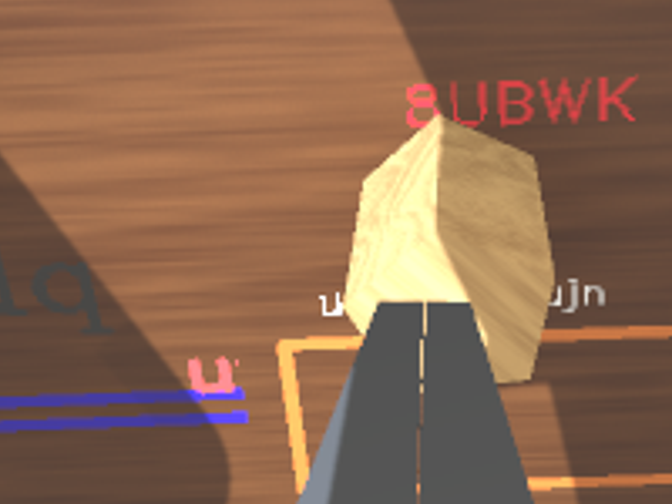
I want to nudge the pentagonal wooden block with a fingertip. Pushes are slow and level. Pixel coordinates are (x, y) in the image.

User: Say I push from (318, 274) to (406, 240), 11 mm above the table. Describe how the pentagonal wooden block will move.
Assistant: It slides along with almost no turn.
